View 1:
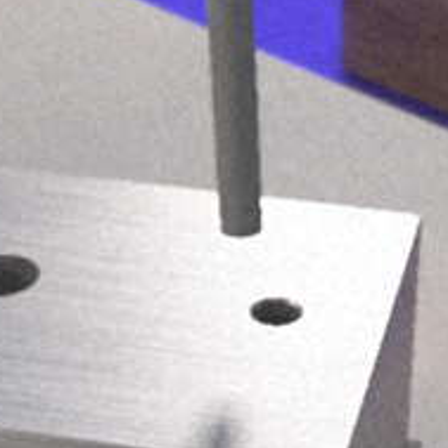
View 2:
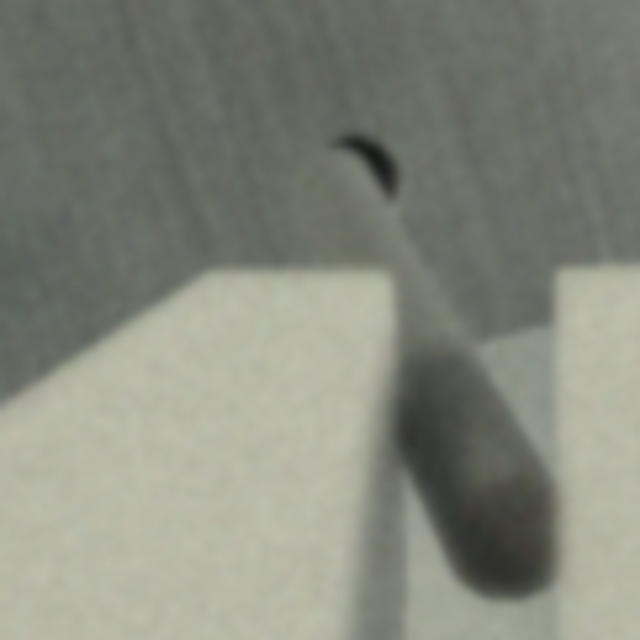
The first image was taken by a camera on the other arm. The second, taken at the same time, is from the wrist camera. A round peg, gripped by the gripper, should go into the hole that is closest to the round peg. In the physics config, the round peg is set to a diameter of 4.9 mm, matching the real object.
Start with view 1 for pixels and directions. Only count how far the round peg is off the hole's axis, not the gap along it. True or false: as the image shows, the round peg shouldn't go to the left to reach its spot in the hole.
True
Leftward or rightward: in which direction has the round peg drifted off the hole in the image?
Leftward
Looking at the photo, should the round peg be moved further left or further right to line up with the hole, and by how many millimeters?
Further right, 3.8 mm
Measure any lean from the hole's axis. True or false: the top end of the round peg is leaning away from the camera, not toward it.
True
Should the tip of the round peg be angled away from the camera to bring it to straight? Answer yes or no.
yes
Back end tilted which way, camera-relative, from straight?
Away from the camera.
